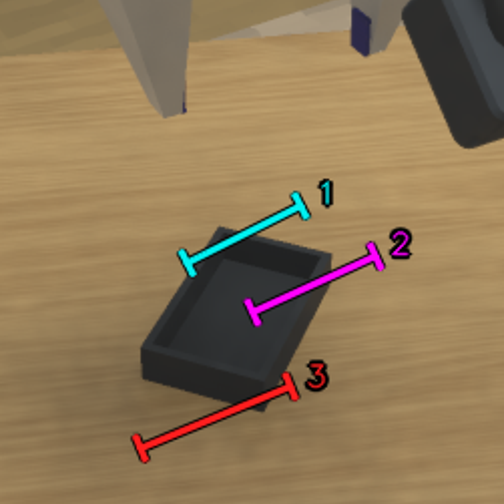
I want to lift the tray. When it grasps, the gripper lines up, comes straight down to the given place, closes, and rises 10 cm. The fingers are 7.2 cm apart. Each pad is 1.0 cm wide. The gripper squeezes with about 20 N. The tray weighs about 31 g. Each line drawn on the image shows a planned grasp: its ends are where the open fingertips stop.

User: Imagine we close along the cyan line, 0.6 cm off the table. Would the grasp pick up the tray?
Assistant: No.
